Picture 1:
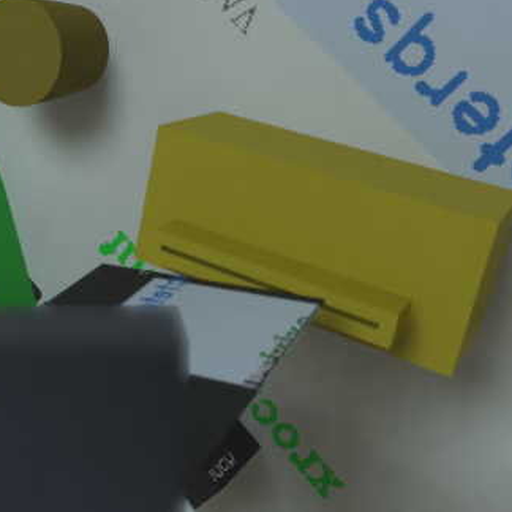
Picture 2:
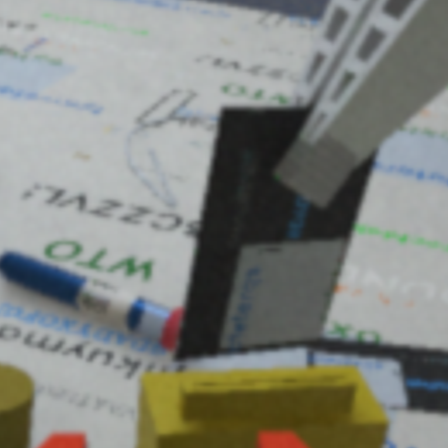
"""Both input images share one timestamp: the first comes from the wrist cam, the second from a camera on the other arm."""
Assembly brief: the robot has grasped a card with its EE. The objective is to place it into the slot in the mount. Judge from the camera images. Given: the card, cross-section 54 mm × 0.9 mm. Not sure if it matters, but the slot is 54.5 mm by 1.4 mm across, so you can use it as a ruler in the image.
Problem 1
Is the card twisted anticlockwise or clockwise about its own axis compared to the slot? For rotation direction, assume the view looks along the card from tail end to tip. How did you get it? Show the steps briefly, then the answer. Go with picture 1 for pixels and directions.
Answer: Across its tip, its midline runs from (108, 265) to (318, 299)
Matched to the slot, that would run from (108, 247) to (316, 319)
So it's rolled about 11° anticlockwise
Answer: anticlockwise
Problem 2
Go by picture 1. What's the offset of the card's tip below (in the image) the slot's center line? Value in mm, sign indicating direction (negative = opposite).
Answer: -2.2
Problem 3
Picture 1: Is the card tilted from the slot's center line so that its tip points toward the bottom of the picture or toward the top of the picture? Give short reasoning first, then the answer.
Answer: Tip at (206, 281)
10 mm back along its center line: (189, 297)
If it were straight, that would be at (187, 293)
The difference has a component of 4.4 px toward the bottom of the picture
At about 4.38 px/mm, that's 4.4 / 4.38 = 1.0 mm
Its tail end leans asin(1.0 / 10) = 6° that way, so its tip points toward the top of the picture
Answer: up
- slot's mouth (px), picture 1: (263, 284)
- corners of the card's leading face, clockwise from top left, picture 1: (108, 263), (318, 297), (318, 301), (108, 267)
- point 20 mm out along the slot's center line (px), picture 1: (228, 308)
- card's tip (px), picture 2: (247, 353)
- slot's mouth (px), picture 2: (270, 381)
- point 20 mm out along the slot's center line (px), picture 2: (278, 331)
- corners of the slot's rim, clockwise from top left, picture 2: (194, 383), (342, 377), (343, 379), (195, 385)
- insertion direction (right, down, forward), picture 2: [-0.08, 0.79, 0.61]
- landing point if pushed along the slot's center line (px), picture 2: (243, 381)
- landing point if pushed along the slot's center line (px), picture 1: (227, 269)
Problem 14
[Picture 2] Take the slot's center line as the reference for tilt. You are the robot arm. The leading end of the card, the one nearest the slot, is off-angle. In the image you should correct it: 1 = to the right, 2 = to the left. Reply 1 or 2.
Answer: 1
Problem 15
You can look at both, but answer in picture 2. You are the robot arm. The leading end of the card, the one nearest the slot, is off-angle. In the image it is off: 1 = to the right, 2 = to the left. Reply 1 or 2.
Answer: 2
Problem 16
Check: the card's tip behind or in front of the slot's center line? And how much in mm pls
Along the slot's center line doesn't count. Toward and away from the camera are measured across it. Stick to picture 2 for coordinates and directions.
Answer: in front, 2.6 mm
